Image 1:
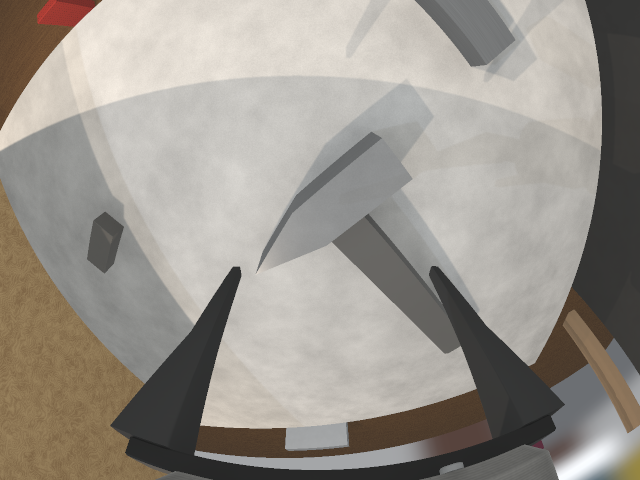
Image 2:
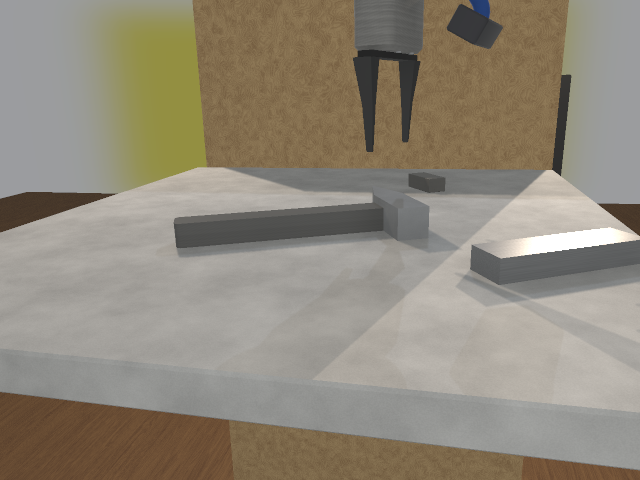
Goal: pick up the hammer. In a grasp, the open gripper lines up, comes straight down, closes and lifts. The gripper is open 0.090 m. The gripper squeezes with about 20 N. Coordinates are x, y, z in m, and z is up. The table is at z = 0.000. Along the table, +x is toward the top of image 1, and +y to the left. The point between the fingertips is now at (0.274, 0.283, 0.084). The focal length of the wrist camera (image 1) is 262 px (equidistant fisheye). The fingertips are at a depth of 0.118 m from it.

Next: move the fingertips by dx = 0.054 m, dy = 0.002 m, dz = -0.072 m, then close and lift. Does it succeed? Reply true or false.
false

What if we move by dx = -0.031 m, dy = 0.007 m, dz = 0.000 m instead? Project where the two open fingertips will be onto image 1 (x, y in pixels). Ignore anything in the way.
(238, 316) and (404, 316)

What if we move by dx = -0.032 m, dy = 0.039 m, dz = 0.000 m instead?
(188, 314) and (347, 320)
